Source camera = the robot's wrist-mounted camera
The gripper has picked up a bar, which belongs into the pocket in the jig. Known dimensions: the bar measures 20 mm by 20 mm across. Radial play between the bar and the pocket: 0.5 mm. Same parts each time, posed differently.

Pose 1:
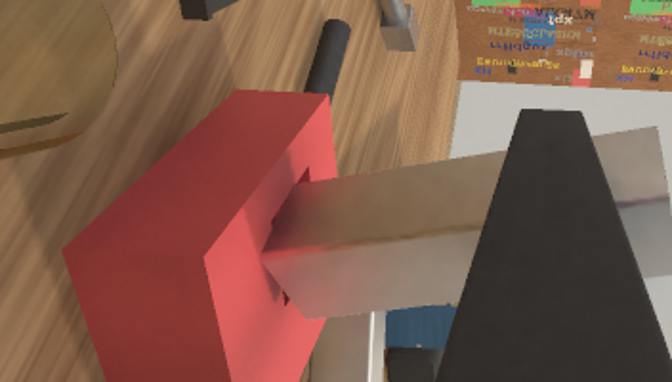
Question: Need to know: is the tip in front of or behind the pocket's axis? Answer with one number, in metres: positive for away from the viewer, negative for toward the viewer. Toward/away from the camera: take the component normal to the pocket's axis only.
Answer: -0.005
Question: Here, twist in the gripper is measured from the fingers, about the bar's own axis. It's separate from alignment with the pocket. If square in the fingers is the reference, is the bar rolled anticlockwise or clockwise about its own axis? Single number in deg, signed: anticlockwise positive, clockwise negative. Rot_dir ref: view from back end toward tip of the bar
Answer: 12
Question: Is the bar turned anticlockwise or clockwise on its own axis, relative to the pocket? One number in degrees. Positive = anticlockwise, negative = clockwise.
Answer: 12
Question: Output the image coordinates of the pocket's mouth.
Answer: (297, 234)
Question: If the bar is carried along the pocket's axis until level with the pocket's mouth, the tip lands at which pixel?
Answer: (286, 250)

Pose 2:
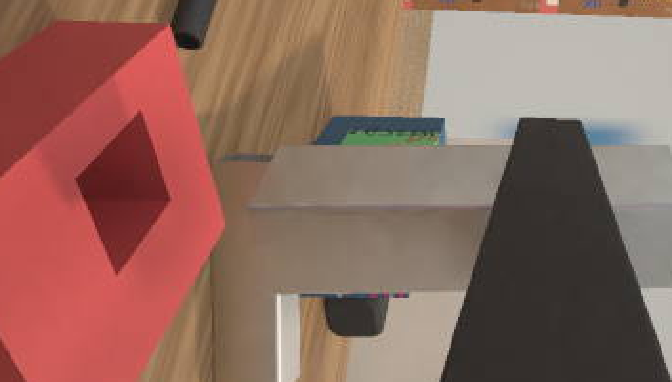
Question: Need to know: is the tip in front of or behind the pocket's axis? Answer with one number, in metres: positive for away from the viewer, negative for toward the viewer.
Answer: 0.003
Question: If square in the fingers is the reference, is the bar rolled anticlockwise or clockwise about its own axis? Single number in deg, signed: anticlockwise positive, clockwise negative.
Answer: 5
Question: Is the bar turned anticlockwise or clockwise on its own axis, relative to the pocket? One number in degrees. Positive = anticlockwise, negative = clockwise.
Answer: -1
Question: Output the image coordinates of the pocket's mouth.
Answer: (129, 191)
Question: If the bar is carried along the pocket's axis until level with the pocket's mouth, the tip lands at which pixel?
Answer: (135, 215)

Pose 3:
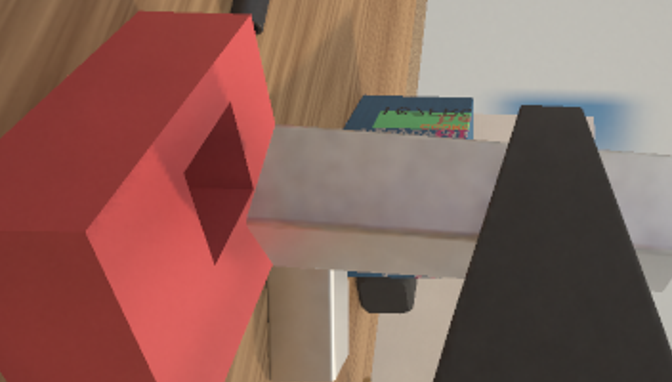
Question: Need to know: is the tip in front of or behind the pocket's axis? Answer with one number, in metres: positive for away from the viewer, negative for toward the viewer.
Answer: 0.002
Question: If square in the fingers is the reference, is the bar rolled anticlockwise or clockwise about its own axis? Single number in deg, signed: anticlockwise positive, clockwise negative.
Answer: 30
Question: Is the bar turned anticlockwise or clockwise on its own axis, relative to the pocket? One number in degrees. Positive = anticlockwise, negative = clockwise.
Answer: 22
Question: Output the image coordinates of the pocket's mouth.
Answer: (222, 182)
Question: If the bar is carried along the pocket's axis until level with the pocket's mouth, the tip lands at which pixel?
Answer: (227, 195)

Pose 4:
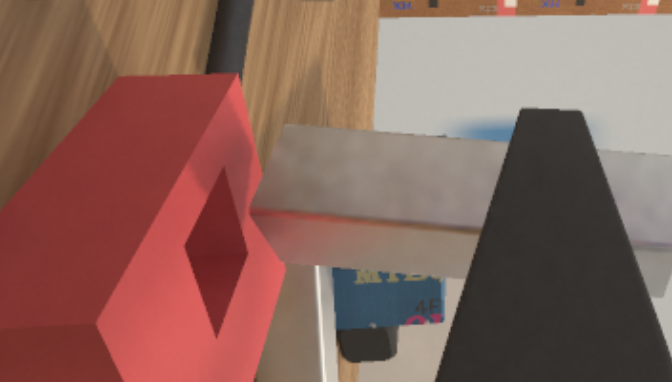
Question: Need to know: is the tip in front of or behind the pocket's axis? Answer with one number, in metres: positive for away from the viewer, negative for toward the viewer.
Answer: 0.011
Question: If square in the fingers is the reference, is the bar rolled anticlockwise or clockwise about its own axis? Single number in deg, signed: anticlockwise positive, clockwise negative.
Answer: 26
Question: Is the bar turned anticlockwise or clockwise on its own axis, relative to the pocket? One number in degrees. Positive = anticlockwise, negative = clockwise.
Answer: 20
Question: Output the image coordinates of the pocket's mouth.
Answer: (220, 250)
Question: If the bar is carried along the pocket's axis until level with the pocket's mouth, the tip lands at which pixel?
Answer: (241, 195)
